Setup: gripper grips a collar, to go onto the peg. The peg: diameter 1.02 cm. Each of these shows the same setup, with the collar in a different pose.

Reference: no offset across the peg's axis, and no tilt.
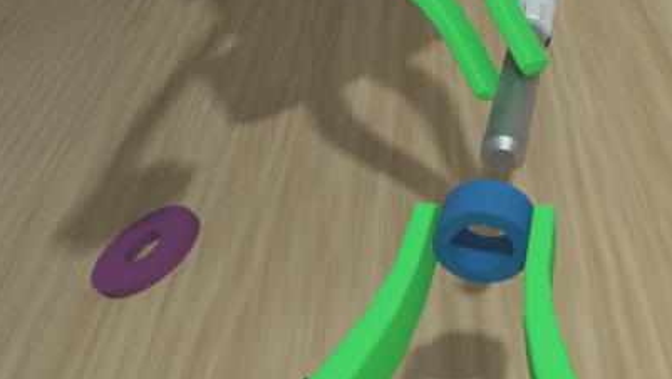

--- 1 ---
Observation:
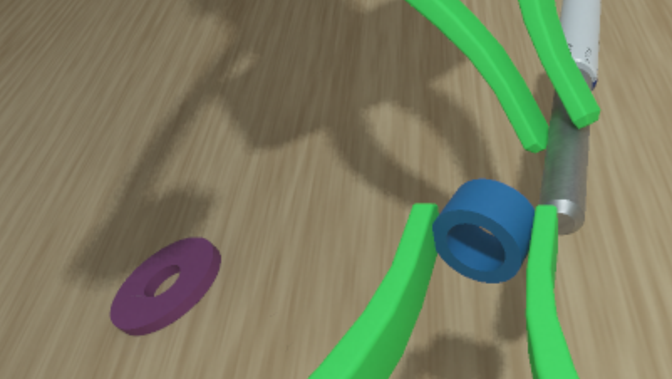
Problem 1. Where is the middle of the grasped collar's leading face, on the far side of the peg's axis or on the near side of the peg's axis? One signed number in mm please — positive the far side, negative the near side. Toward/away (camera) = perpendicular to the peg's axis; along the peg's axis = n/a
-4.0
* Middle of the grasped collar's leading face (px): (496, 214)
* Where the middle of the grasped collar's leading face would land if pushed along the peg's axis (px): (499, 201)
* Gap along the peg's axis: 4.1 mm

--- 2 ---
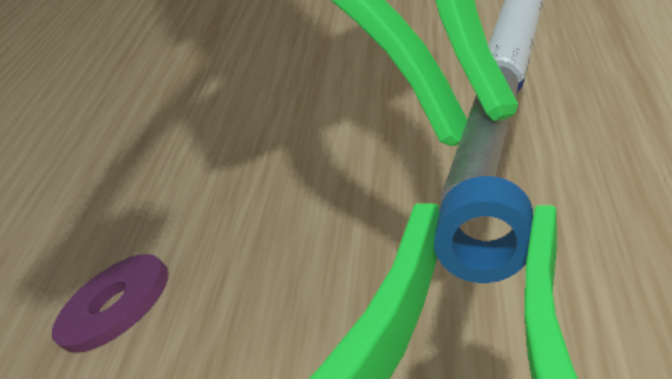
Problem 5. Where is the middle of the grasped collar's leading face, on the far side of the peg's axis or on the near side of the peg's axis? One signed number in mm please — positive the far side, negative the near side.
-5.0
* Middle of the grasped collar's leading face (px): (486, 215)
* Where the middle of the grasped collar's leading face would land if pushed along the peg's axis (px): (491, 196)
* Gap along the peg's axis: 6.2 mm
